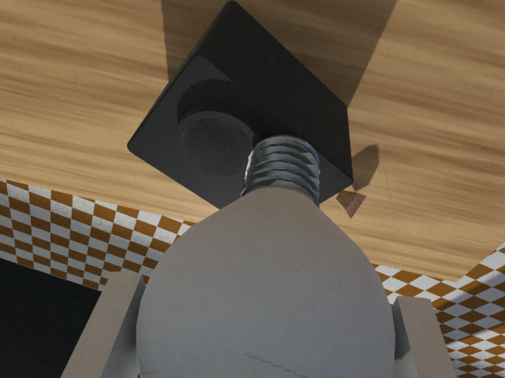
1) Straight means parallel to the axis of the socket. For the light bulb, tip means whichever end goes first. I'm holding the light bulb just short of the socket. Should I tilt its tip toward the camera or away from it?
Away from the camera.
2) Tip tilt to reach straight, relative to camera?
2° away from the camera.
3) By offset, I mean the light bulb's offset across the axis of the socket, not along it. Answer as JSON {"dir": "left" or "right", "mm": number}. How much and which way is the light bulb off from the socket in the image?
{"dir": "right", "mm": 25}
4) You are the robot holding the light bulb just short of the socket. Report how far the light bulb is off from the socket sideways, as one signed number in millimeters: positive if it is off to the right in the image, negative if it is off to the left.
+25 mm
